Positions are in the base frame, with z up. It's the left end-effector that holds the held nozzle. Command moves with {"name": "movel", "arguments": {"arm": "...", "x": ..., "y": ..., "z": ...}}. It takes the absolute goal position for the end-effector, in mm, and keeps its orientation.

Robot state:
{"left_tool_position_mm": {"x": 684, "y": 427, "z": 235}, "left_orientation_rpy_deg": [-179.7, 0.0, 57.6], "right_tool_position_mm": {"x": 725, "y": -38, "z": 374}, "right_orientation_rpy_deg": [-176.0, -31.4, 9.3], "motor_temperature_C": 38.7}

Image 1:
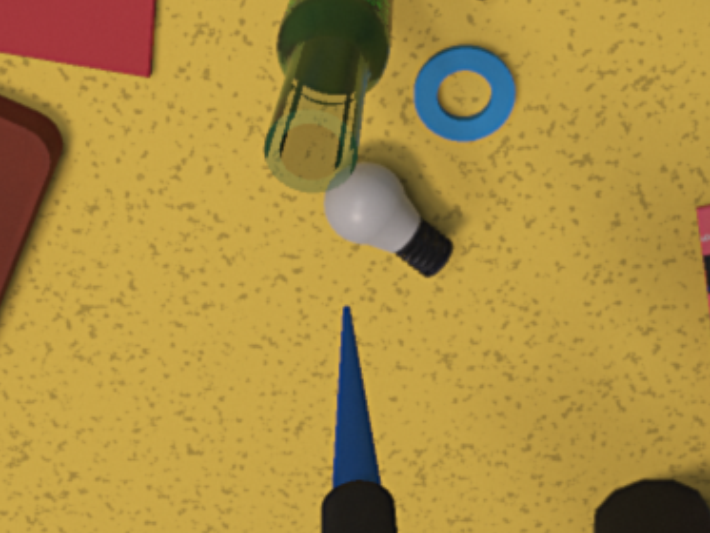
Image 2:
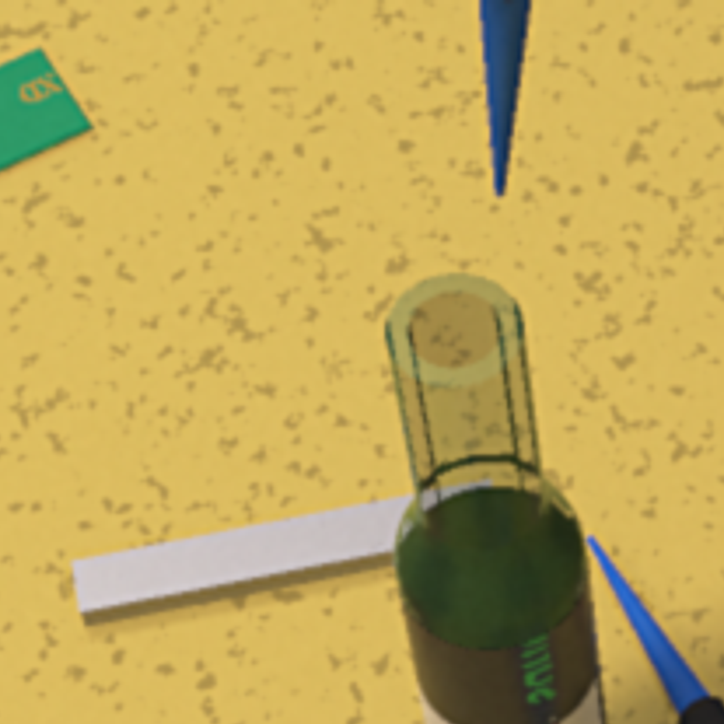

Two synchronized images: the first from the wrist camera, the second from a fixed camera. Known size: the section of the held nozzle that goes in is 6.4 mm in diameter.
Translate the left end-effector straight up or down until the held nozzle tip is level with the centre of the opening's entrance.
{"name": "movel", "arguments": {"arm": "left", "x": 684, "y": 427, "z": 197}}
